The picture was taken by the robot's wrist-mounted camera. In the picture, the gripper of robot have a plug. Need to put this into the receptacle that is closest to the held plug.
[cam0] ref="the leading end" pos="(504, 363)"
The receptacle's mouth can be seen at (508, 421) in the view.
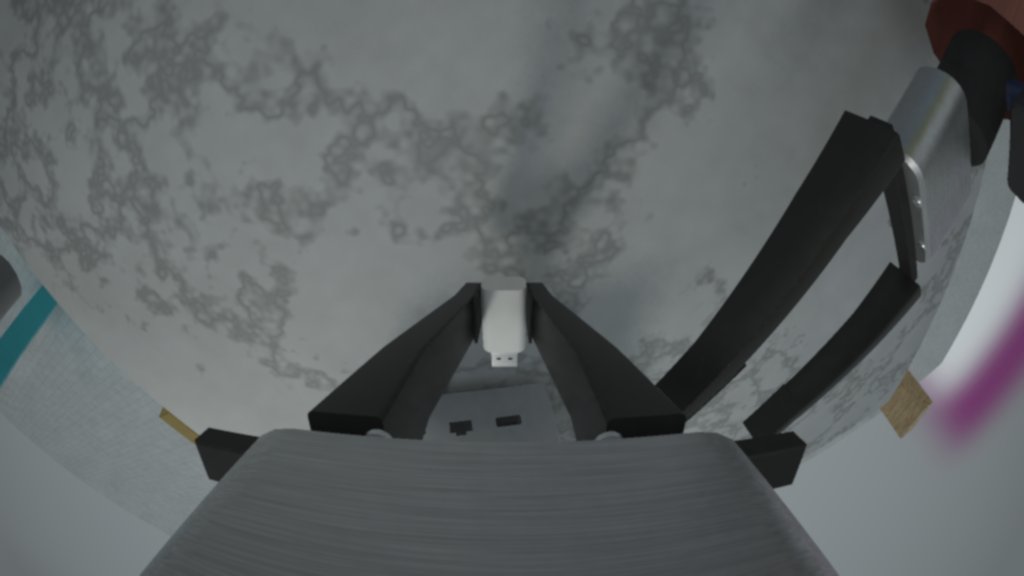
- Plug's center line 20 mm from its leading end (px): (504, 332)
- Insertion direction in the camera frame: [0.02, 0.79, 0.62]
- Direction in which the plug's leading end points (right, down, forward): [0.00, 0.79, 0.62]
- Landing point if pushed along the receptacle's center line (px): (506, 415)

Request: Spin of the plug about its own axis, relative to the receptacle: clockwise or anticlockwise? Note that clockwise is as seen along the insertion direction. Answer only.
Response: Clockwise

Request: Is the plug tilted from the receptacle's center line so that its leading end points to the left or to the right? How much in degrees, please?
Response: 1° left

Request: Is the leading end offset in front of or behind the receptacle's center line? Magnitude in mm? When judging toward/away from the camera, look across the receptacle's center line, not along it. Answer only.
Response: 3.8 mm behind

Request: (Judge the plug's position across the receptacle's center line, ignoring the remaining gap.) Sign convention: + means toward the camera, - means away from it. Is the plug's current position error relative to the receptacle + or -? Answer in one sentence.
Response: The error is -.
